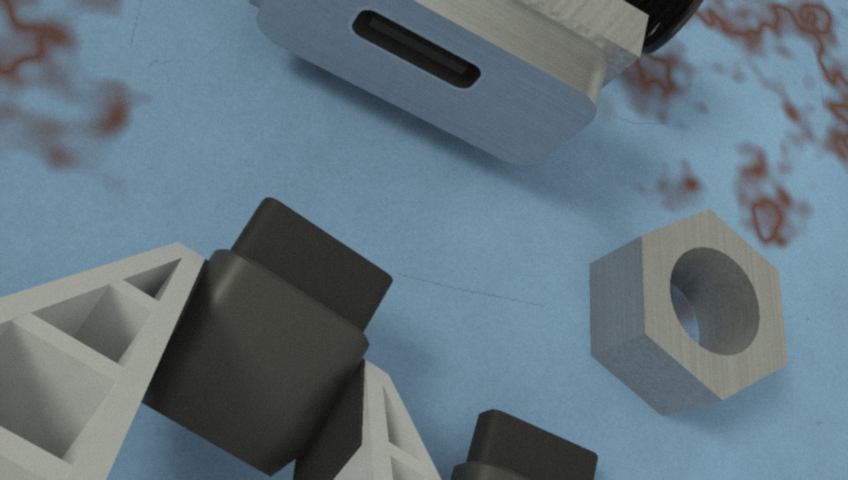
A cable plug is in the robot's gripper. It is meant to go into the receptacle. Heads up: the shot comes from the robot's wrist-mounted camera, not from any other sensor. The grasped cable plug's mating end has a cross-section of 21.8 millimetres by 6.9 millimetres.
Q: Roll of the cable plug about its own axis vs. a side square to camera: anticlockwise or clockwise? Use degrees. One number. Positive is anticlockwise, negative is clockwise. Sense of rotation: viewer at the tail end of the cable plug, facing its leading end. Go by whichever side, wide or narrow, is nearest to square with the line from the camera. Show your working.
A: Across its leading end, its midline runs from (264, 198) to (389, 281)
Square to the camera, that would run from (262, 200) to (393, 279)
So it's rolled about 9° clockwise
=> -9

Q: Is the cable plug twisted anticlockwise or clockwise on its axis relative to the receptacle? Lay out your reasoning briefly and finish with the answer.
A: Across its leading end, its midline runs from (264, 198) to (389, 281)
Matched to the receptacle, that would run from (263, 198) to (391, 280)
So it's rolled about 3° clockwise
=> Clockwise

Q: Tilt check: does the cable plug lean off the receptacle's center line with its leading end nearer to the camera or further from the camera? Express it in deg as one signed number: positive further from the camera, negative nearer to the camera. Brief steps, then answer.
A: If it were straight, the cable plug would be seen about 65° from end-on
It's seen about 76° from end-on
Its tail end leans 76 - 65 = 11° further from the camera, so its leading end points nearer to the camera
=> -11

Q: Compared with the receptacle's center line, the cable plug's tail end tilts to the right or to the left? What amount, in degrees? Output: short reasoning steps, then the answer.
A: Leading end at (328, 240)
30 mm back along its center line: (214, 426)
If it were straight, that would be at (255, 439)
The difference has a component of 44.4 px to the left
At about 7.7 px/mm, that's 44.4 / 7.7 = 5.8 mm
Its tail end leans asin(5.8 / 30) = 11° that way, so its leading end points to the right
=> 11° left

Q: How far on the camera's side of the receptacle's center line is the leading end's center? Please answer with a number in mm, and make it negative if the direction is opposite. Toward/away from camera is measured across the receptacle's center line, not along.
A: 0.5

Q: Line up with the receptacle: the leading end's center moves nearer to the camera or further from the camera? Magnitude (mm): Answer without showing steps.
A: 0.5 mm further

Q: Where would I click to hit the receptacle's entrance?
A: (416, 50)

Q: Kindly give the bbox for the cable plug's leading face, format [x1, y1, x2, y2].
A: [259, 193, 397, 283]

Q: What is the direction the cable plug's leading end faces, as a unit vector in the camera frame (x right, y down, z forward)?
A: [0.48, -0.83, 0.30]

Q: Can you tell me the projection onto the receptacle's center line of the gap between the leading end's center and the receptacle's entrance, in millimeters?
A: 37.9

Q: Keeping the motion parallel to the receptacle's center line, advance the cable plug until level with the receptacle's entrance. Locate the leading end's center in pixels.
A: (401, 42)
